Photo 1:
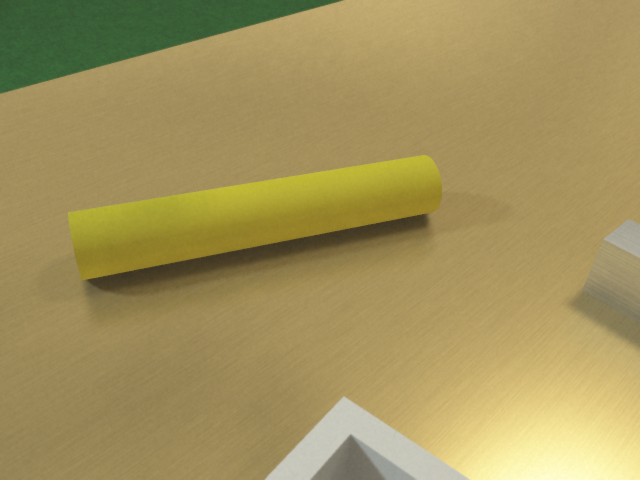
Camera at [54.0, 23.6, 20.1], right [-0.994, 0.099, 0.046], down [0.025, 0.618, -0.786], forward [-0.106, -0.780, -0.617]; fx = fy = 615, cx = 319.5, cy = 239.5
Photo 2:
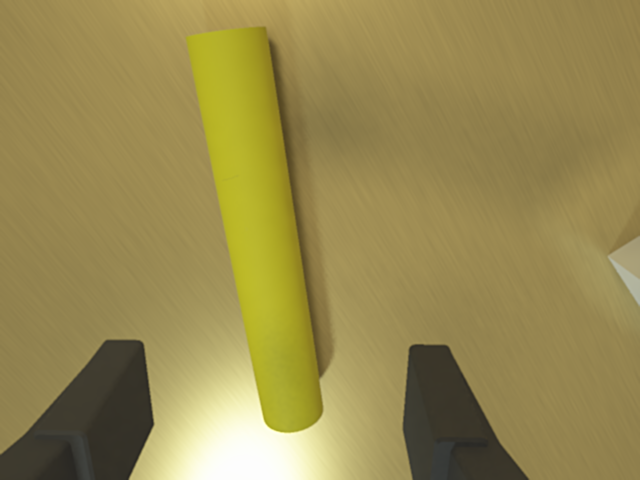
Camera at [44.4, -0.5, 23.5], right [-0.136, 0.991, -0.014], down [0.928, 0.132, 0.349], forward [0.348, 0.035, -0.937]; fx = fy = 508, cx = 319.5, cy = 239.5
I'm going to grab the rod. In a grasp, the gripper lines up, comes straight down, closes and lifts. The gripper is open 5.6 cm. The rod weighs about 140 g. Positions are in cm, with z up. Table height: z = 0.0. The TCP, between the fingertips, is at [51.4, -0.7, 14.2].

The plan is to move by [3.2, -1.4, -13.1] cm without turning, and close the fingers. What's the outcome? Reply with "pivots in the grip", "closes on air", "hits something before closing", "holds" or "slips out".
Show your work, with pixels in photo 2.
Open fingertips: [208, 268] and [324, 270]
Their height above the table: 1.1 cm
Way in: clear.
The fingers overlap it by 2.2 cm from their tips.
Width at the pads: 3.4 cm
Once gripped, the pads press on it about 5° from head-on.
Weight: about 140 g
Center of mass: [264, 247], 1.4 cm horizontally from the middle of where it's gripped
The pads can hold that.
Answer: holds

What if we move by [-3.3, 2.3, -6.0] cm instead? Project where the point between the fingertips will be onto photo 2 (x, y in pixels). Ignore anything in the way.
[380, 186]

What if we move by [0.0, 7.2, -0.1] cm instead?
[591, 421]
